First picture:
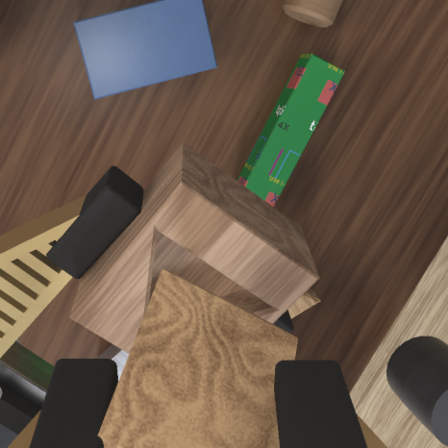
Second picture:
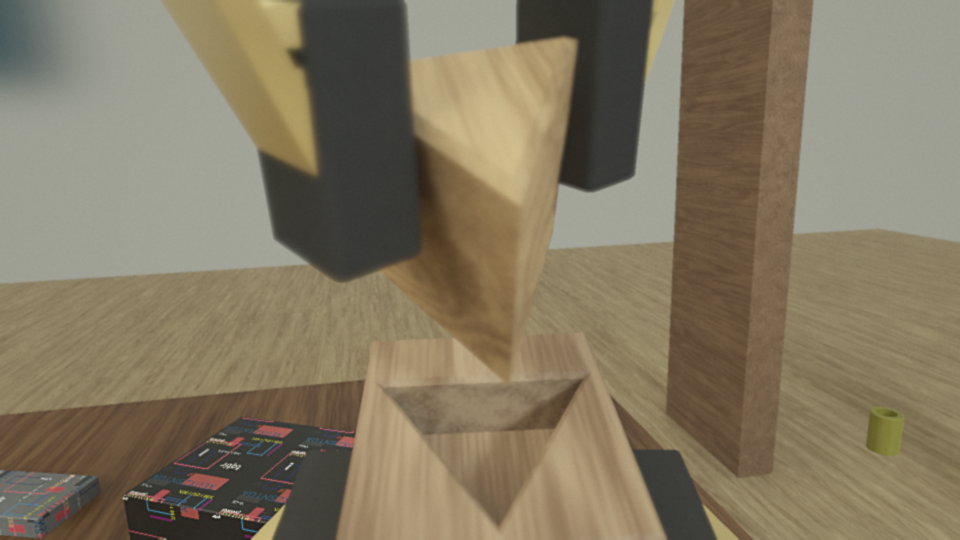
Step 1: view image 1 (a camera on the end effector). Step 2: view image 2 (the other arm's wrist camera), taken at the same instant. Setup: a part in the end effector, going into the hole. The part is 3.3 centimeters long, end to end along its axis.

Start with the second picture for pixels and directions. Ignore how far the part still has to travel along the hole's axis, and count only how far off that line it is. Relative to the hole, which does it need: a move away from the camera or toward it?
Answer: toward
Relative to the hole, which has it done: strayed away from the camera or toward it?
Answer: away
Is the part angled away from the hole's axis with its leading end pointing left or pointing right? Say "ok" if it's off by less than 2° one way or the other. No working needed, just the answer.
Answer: ok
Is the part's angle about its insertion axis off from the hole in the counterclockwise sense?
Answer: Yes.
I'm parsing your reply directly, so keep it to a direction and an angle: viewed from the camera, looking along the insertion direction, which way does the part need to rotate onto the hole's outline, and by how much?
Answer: clockwise 11°
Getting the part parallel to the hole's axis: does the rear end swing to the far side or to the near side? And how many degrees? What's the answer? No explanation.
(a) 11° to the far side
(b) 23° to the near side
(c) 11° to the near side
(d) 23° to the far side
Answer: d
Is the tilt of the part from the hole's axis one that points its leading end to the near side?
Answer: no
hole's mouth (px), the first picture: (190, 299)
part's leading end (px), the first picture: (213, 318)
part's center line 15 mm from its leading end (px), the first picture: (193, 389)
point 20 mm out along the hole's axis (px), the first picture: (190, 361)
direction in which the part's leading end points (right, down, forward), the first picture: [0.29, -0.65, 0.70]
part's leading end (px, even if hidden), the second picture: (478, 293)
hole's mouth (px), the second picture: (488, 417)
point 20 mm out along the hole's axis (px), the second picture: (487, 293)
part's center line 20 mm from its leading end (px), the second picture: (476, 188)
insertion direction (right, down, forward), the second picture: [0.01, 0.89, 0.45]
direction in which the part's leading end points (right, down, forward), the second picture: [0.01, 0.64, 0.77]
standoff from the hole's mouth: 15.6 mm
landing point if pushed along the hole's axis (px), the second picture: (479, 382)
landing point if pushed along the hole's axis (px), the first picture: (210, 273)
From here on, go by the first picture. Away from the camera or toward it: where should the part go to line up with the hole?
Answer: Away from it
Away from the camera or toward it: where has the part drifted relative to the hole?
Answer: Toward it
